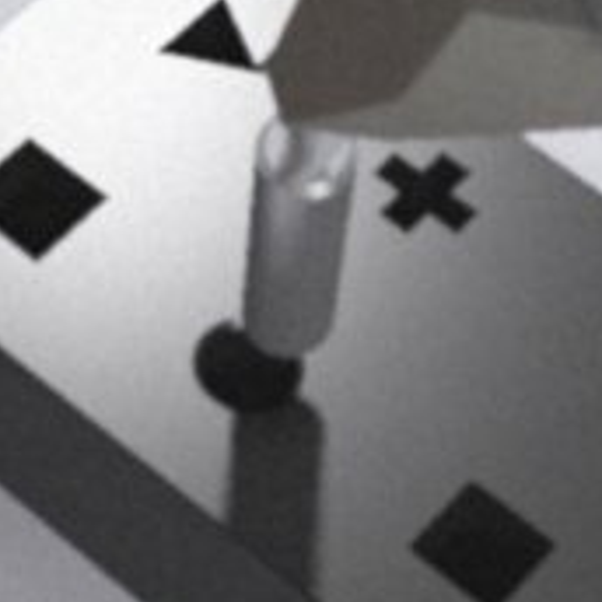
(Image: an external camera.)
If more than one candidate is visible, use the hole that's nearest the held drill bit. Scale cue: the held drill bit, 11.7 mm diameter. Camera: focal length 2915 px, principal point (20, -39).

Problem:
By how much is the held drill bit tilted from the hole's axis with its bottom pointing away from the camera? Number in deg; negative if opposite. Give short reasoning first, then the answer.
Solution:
Bottom at (287, 317)
30 mm back along its center line: (299, 211)
If it were straight, that would be at (315, 178)
The difference has a component of 33.2 px towards the camera
At about 6.97 px/mm, that's 33.2 / 6.97 = 4.8 mm
Its rear end leans asin(4.8 / 30) = 9° that way, so its bottom points away from the camera
So: +9
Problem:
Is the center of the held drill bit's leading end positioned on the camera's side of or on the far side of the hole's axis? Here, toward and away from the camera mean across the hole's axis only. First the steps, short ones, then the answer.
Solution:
Bottom at (287, 317), hole at (248, 365)
Gap along the axis ≈ 9.5 mm
Pushed straight in, it lands at (278, 357)
Its miss has a component of 13.8 px away from the camera
Scale that way ≈ 6.67 px/mm
Offset = 13.8 / 6.67 = 2.1 mm
So: far side
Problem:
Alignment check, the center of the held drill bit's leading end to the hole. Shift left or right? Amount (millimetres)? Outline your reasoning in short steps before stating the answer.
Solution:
Bottom at (287, 317), hole at (248, 365)
Gap along the axis ≈ 9.5 mm
Pushed straight in, it lands at (278, 357)
Its miss has a component of 28.2 px right
Scale that way ≈ 7.9 px/mm
Offset = 28.2 / 7.9 = 3.6 mm
So: left, 3.6 mm
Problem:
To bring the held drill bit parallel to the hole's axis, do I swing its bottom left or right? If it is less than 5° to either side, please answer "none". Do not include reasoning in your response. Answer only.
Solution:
none
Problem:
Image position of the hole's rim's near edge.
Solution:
(240, 407)
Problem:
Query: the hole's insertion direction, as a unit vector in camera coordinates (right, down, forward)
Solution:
[-0.04, 0.63, 0.77]
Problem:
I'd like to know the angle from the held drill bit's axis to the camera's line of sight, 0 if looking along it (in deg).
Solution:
24°
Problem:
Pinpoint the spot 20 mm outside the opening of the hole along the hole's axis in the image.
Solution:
(265, 278)
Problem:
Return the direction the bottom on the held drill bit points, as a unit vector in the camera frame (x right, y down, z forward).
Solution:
[0.03, 0.51, 0.86]
